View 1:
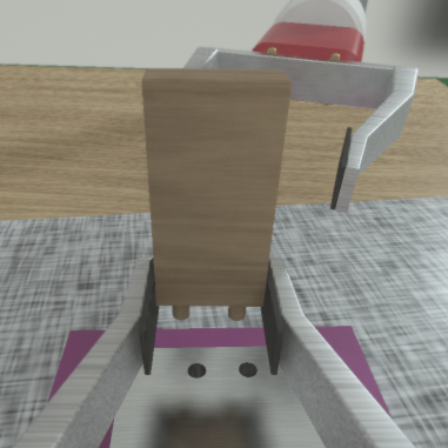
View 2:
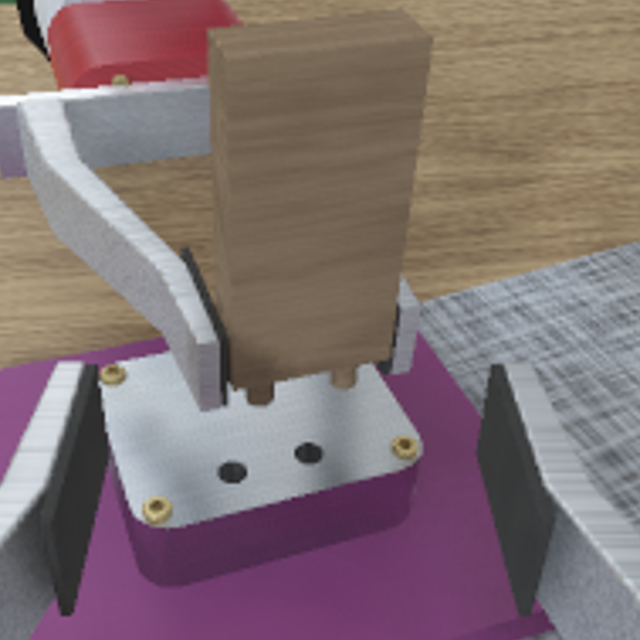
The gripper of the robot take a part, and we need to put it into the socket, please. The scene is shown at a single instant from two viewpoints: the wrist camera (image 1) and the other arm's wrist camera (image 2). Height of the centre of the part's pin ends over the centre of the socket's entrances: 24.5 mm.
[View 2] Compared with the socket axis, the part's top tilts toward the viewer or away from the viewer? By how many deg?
0°
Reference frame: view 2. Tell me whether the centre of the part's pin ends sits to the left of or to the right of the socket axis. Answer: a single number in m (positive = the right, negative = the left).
0.006
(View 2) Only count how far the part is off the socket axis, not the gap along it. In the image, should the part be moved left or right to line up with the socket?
Left
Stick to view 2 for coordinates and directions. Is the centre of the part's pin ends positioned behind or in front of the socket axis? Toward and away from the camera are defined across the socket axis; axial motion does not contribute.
in front
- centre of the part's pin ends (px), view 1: (208, 315)
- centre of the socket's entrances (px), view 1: (222, 370)
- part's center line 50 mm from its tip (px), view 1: (212, 182)
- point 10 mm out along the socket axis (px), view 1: (223, 351)
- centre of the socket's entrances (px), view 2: (271, 462)
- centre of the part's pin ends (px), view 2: (301, 390)
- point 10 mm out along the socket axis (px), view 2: (272, 432)
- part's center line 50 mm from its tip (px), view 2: (312, 186)
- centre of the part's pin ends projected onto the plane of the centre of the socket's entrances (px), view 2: (296, 467)
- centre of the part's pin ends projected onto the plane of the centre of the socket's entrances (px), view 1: (208, 363)
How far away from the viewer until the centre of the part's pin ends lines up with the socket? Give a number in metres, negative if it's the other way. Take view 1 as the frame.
-0.003
